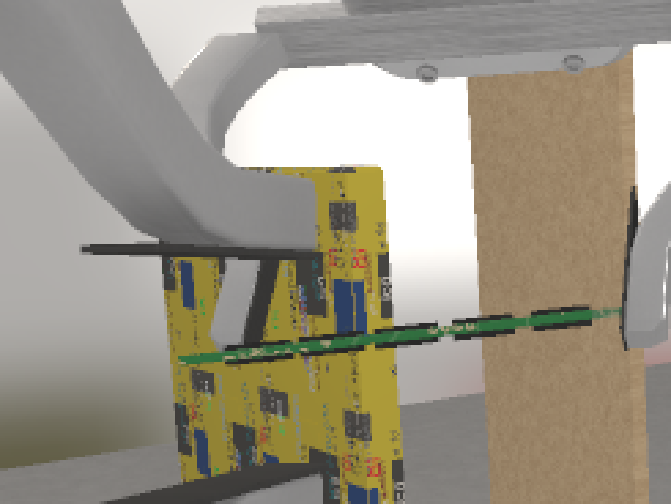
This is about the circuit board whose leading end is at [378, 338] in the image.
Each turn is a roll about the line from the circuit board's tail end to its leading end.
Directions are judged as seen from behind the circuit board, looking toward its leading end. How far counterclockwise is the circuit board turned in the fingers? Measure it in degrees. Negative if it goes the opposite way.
-5
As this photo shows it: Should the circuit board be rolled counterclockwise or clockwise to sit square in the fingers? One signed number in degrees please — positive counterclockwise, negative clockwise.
-5
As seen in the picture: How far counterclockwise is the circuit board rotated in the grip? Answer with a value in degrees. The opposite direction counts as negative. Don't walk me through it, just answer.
+5
